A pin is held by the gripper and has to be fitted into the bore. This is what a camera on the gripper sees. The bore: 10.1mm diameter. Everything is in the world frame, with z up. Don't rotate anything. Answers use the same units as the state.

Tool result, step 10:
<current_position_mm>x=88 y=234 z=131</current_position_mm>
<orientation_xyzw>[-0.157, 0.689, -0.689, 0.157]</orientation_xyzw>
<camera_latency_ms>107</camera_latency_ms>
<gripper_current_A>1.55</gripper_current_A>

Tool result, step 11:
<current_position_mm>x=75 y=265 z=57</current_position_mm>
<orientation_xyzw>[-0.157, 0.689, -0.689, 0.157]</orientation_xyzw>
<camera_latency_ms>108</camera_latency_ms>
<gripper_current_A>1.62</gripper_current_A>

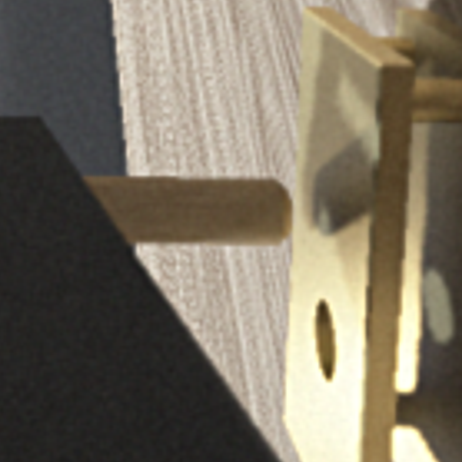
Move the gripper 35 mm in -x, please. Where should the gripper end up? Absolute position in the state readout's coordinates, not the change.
x=40 y=265 z=57
